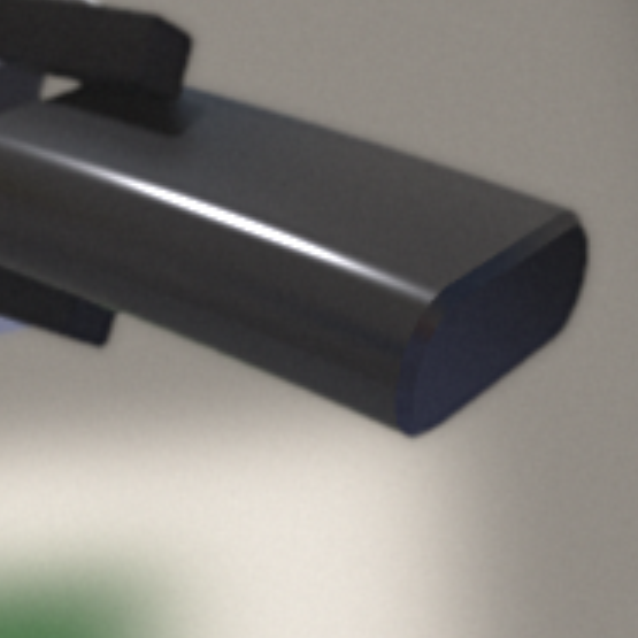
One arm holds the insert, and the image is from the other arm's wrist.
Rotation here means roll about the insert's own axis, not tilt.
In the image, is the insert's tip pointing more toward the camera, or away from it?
toward

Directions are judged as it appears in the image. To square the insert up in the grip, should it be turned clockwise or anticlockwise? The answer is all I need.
clockwise

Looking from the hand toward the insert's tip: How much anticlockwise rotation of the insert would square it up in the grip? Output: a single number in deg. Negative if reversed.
32
